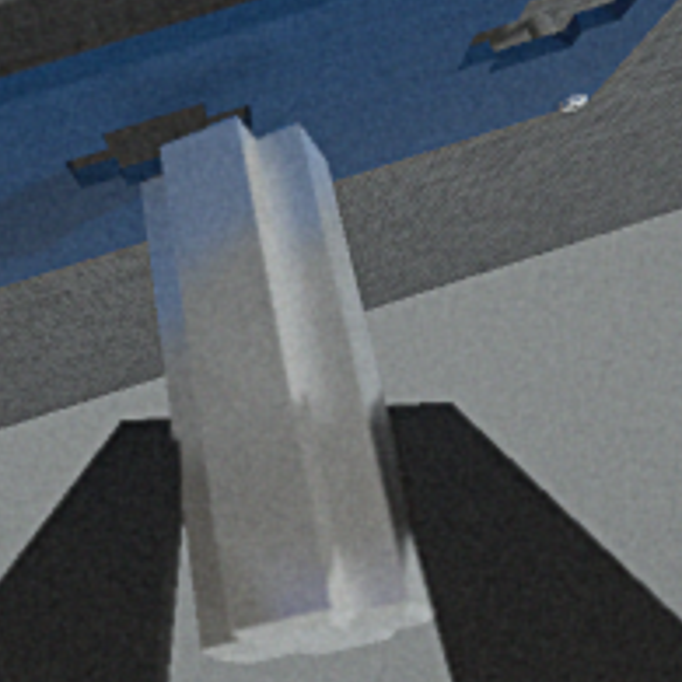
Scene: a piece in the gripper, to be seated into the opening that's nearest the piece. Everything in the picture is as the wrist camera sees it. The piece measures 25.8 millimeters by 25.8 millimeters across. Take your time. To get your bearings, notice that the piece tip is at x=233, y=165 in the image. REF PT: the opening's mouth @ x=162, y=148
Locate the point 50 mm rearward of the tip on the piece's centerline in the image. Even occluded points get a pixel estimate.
x=293, y=492
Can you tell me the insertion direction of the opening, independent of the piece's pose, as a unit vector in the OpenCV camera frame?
[-0.30, -0.92, 0.25]
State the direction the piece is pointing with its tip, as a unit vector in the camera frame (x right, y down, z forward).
[-0.16, -0.84, 0.52]
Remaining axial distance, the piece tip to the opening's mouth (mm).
7 mm
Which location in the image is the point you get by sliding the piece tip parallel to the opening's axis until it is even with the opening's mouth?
x=219, y=125
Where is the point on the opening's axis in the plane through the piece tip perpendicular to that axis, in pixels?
x=175, y=187
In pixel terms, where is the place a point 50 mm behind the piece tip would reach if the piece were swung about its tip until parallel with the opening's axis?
x=341, y=491
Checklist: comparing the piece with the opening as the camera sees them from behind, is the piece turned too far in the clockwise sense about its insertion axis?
No
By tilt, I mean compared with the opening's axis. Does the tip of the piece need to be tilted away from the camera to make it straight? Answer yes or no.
no
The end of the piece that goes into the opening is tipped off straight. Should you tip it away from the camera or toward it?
toward
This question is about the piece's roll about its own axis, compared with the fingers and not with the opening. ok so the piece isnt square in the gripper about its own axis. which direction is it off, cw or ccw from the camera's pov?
ccw
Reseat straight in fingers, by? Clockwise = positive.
+21°
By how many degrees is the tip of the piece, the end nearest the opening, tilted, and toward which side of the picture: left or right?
7° to the right
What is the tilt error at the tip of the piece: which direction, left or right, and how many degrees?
Right, 7°
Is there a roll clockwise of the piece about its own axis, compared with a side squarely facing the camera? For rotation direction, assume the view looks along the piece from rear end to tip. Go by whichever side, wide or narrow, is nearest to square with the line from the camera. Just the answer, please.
no
